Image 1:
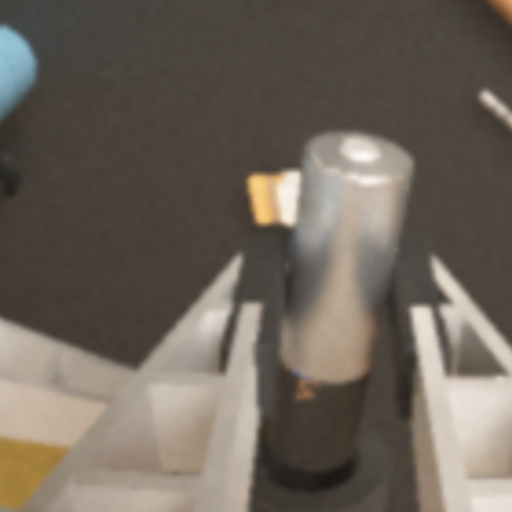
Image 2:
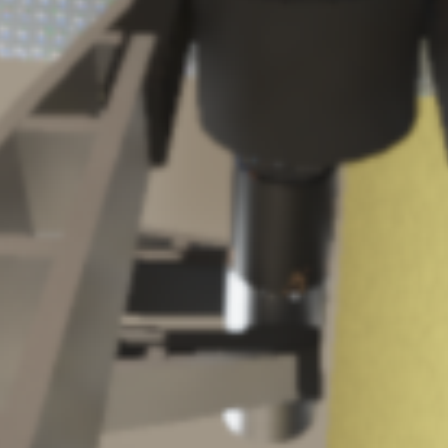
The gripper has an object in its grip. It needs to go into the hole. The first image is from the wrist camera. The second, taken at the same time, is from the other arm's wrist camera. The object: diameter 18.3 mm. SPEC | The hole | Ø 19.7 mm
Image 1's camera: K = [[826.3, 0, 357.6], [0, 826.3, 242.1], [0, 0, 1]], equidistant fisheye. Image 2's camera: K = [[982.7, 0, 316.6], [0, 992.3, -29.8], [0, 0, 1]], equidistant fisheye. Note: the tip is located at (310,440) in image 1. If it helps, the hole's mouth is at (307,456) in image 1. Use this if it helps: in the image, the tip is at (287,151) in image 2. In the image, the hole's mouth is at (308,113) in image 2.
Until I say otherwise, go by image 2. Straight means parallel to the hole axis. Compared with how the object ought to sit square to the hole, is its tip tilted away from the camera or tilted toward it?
Toward it
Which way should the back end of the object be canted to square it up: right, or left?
It should be canted right.
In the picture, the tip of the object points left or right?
right
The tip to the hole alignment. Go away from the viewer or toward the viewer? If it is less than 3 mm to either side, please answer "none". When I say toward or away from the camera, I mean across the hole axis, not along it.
none
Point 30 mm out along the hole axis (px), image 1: (313,341)
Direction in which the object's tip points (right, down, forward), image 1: [-0.15, 0.85, 0.50]
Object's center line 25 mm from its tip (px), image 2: (279,266)
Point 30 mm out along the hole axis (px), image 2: (307,264)
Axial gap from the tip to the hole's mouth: 7.4 mm
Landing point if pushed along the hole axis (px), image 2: (287,111)
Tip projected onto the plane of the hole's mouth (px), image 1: (309,466)
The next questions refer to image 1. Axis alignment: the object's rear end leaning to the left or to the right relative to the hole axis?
Right
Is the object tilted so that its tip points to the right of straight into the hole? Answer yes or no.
no
